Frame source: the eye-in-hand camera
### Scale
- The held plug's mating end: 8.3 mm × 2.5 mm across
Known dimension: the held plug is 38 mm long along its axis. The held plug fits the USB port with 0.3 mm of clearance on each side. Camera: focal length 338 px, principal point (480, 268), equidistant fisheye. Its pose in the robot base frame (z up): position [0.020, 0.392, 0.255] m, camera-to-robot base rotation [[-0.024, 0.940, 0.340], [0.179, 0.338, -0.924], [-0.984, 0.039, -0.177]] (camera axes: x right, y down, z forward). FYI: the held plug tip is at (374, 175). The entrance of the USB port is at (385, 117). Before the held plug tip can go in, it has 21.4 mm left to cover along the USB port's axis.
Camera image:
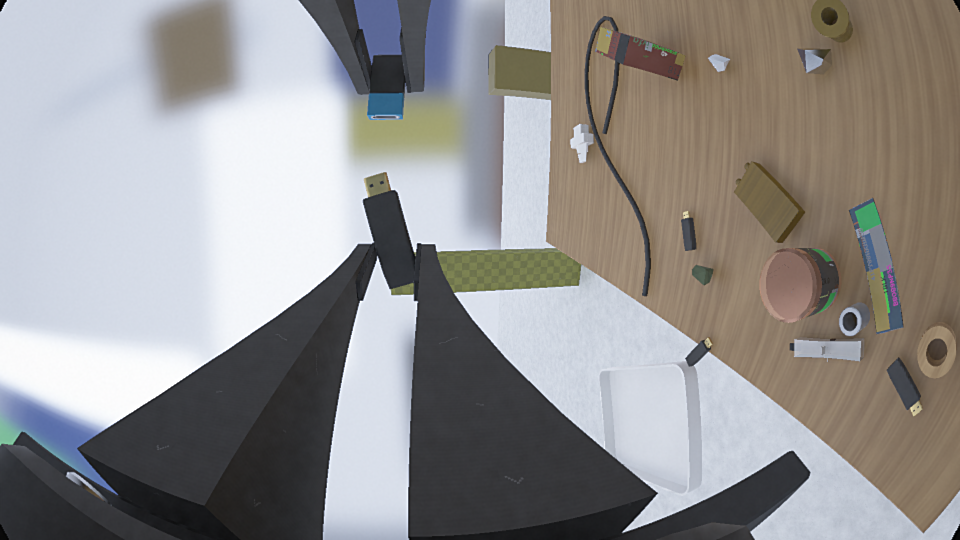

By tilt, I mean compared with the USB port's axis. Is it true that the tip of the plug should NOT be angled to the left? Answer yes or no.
yes
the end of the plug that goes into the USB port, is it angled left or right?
left
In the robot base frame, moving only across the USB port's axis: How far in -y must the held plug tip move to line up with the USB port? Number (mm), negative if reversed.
3.6
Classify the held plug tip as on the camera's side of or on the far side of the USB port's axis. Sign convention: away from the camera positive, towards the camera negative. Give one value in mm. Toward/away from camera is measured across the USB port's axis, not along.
-3.4
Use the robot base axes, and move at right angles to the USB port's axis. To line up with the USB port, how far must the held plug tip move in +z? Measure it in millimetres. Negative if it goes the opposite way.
-2.1
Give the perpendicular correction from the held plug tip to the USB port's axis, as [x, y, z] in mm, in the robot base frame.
[0.8, -3.6, -2.1]
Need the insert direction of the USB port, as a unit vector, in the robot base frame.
[-0.98, -0.20, -0.04]
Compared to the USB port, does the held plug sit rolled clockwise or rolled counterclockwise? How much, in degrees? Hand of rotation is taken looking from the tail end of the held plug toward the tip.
0°
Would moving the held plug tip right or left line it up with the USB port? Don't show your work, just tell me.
right
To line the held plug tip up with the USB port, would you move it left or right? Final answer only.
right
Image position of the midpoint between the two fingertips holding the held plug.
(396, 250)
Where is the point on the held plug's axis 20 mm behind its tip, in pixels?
(390, 232)
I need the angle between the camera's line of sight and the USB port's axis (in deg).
73
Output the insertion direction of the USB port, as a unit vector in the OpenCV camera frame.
[0.03, -0.99, -0.15]
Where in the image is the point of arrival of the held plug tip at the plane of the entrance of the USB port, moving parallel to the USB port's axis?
(378, 114)
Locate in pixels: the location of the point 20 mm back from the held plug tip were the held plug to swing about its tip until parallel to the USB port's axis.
(373, 234)
